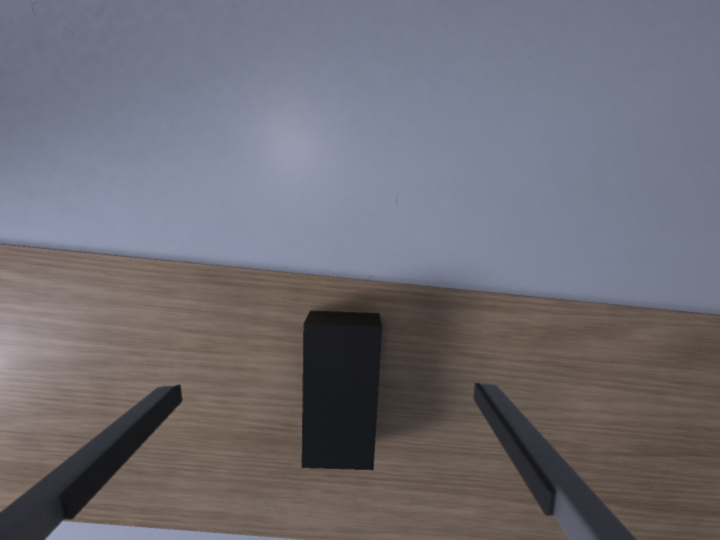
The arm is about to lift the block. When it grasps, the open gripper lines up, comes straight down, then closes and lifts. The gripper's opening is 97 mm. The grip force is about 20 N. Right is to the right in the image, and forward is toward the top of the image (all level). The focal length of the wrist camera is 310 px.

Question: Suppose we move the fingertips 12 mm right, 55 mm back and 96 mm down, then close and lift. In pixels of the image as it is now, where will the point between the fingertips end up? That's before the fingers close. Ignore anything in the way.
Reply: (361, 384)

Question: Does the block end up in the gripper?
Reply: Yes.
